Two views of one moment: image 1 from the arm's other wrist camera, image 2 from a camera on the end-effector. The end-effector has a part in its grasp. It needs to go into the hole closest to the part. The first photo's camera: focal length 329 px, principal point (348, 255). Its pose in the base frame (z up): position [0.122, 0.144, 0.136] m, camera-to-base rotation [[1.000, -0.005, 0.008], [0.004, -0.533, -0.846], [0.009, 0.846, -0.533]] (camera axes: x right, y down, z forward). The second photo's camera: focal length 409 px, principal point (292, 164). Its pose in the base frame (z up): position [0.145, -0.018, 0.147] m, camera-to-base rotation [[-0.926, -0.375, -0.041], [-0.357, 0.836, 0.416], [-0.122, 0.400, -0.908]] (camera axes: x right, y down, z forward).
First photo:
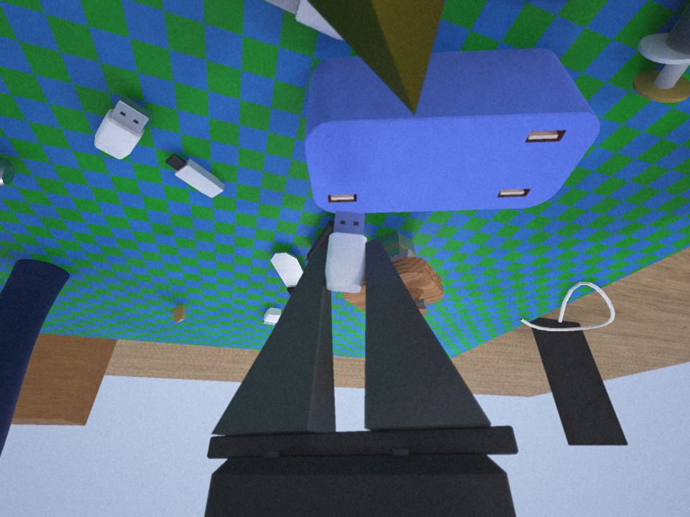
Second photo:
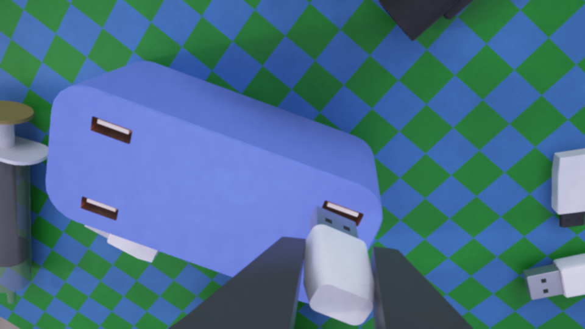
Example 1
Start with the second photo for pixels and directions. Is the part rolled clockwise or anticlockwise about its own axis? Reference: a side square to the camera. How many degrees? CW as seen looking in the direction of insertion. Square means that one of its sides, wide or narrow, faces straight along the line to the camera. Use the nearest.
clockwise, 31.9°
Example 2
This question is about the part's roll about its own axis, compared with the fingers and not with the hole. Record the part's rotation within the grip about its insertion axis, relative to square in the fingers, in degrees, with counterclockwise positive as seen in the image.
-21.8°
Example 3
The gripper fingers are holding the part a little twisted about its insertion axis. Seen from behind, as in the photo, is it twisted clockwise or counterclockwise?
Clockwise
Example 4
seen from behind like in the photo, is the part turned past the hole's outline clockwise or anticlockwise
clockwise
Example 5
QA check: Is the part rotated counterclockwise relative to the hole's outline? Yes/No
No
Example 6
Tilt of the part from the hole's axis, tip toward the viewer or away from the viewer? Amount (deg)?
away, 0.3°
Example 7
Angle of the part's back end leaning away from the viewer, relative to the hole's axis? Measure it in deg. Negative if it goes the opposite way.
-0.3
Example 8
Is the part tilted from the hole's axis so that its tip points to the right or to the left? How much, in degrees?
left, 4.9°
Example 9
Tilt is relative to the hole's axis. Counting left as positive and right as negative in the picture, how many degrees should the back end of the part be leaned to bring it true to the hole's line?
4.9°
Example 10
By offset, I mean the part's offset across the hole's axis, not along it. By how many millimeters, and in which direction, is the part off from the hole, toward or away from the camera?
2.4 mm toward the camera
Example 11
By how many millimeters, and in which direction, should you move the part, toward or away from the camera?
2.4 mm away from the camera
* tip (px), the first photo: (350, 215)
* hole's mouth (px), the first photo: (342, 198)
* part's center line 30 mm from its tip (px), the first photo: (344, 280)
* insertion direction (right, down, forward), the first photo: [-0.01, -0.85, 0.53]
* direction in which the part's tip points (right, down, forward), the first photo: [0.07, -0.86, 0.50]
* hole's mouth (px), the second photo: (341, 213)
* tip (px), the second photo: (332, 219)
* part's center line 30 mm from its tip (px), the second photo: (340, 294)
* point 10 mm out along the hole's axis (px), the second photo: (341, 232)
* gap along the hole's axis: 7.9 mm
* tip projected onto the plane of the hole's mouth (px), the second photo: (333, 205)
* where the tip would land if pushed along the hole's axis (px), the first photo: (349, 200)
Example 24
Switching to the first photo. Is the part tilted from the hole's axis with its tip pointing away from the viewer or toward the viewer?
toward
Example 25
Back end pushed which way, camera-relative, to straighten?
Toward the camera.
